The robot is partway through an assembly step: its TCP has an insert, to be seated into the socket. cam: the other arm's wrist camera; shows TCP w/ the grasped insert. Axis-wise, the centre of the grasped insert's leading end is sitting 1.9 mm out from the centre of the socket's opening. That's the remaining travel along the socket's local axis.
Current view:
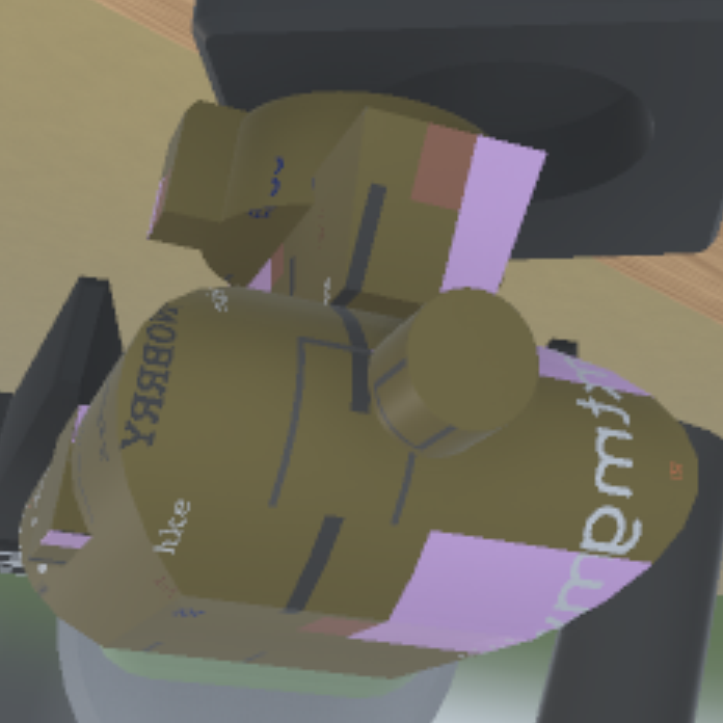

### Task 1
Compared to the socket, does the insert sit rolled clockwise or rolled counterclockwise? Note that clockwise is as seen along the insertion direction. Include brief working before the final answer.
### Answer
Across its leading end, its midline runs from [212, 120] to [512, 192]
Matched to the socket, that would run from [211, 149] to [525, 165]
So it's rolled about 24° clockwise
Final answer: Clockwise
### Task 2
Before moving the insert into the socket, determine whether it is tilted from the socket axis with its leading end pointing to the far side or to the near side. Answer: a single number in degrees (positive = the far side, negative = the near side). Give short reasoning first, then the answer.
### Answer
Leading end at [368, 157]
30 mm back along its center line: [330, 436]
If it were straight, that would be at [358, 435]
The difference has a component of 1.0 px to the far side
At about 2.98 px/mm, that's 1.0 / 2.98 = 0.3 mm
Its rear end leans asin(0.3 / 30) = 1° that way, so its leading end points to the near side
Final answer: -1
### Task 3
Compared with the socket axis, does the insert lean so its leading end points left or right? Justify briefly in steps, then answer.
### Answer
Leading end at [368, 157]
30 mm back along its center line: [330, 436]
If it were straight, that would be at [358, 435]
The difference has a component of 27.9 px left
At about 10.33 px/mm, that's 27.9 / 10.33 = 2.7 mm
Its rear end leans asin(2.7 / 30) = 5° that way, so its leading end points right
Final answer: Right
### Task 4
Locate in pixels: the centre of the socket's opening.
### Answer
[502, 139]
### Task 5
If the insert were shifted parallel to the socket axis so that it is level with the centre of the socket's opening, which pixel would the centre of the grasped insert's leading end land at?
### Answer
[368, 142]
